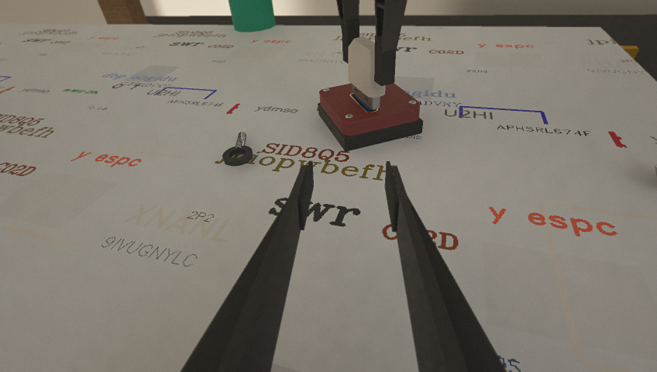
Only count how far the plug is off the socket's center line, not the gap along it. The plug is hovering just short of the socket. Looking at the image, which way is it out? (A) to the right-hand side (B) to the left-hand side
A
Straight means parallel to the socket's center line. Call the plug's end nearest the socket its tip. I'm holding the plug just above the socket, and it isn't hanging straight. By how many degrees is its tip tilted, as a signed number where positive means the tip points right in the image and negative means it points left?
-2°
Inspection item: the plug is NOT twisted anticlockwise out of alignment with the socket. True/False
False
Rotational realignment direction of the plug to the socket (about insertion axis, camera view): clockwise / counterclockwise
clockwise
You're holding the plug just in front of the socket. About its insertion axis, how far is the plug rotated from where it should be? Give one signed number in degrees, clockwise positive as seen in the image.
-4°
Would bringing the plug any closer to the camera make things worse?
Yes
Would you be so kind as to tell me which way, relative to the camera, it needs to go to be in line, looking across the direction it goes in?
Away from the camera
